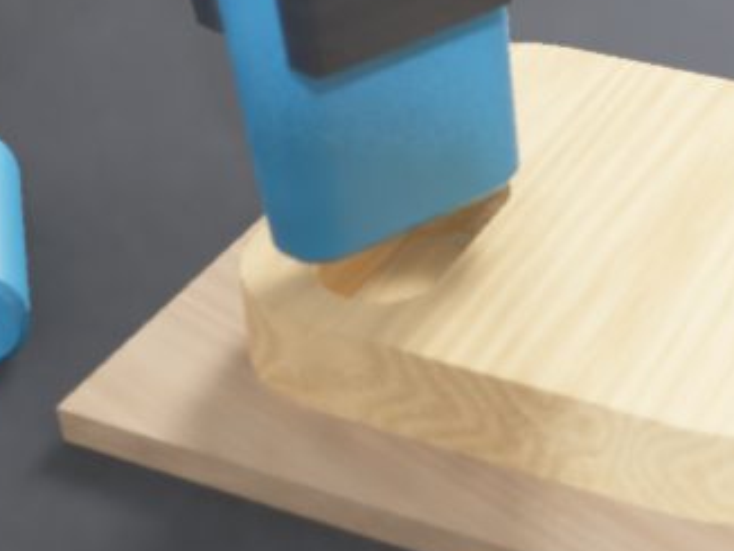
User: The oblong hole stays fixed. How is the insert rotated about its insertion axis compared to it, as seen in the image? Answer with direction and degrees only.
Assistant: clockwise 29 degrees

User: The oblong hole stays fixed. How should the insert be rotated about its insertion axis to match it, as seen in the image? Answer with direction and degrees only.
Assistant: counterclockwise 29 degrees

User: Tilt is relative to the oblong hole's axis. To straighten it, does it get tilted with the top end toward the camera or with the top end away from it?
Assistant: Top toward

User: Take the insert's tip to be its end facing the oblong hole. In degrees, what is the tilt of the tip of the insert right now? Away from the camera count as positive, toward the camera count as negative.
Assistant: -4°

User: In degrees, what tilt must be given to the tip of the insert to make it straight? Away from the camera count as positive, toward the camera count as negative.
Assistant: +4°

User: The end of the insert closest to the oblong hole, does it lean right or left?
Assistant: It leans right.

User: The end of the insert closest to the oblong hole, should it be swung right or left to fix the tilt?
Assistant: It should be swung left.

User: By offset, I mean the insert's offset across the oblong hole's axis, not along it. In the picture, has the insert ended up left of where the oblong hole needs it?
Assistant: Yes

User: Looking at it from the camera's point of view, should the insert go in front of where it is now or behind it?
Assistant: behind
